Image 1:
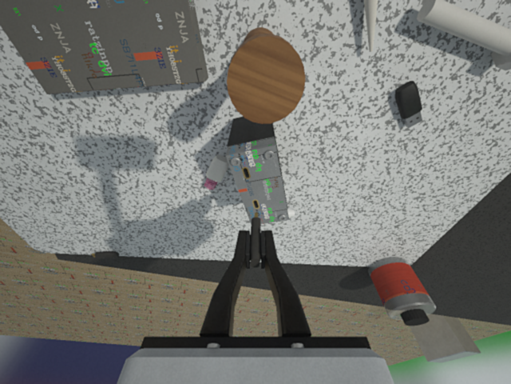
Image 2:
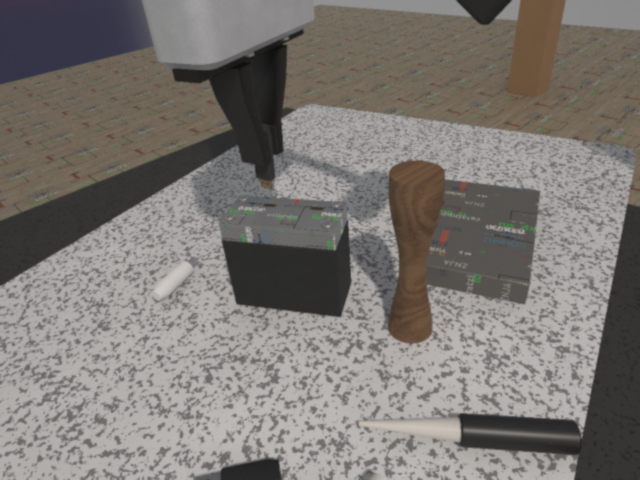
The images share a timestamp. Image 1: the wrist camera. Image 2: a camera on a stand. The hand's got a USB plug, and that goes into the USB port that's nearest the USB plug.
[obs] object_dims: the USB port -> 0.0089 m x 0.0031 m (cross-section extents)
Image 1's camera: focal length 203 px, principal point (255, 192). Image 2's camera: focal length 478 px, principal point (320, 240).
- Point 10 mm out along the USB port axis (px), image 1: (256, 213)
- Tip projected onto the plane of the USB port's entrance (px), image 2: (269, 205)
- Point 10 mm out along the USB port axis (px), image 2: (267, 191)
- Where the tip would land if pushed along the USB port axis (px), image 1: (256, 204)
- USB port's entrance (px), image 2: (269, 205)
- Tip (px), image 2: (266, 187)

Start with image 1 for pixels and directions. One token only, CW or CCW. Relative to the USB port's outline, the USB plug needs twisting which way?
CCW

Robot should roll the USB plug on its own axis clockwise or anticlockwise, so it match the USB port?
anticlockwise
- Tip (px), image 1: (256, 216)
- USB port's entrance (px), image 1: (256, 204)

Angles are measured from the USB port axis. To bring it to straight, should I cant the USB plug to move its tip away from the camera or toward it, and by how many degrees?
Tip toward the camera, 3°

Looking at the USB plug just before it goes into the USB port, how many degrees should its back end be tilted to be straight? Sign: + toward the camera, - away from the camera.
-3°

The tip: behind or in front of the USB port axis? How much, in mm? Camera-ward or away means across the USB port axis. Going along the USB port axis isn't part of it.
0 mm
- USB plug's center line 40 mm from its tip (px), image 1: (255, 261)

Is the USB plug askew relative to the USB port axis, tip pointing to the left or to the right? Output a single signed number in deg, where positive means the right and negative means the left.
+1
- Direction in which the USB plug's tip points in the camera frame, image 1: [0.02, -0.61, 0.79]
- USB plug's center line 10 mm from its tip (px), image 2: (265, 173)
